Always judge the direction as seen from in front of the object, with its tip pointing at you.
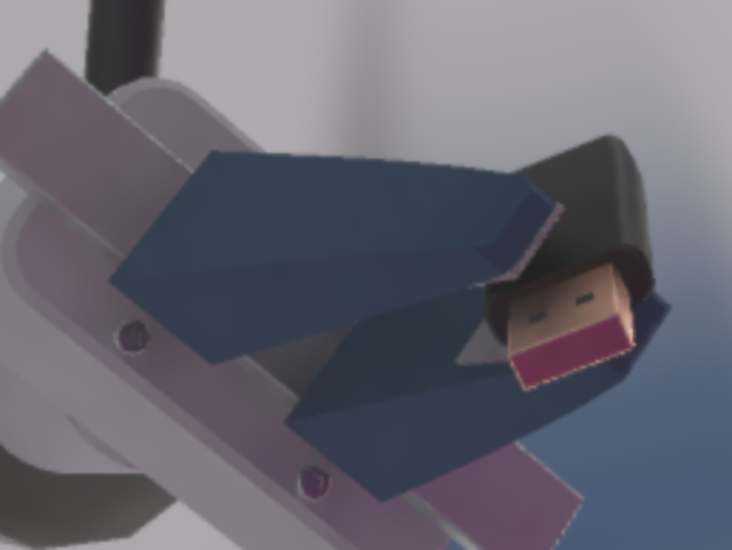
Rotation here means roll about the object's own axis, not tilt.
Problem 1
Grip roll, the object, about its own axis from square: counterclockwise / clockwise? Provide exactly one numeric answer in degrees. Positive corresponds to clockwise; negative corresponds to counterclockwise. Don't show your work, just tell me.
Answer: 23

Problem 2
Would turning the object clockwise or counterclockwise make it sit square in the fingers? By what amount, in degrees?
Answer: 23 degrees counterclockwise
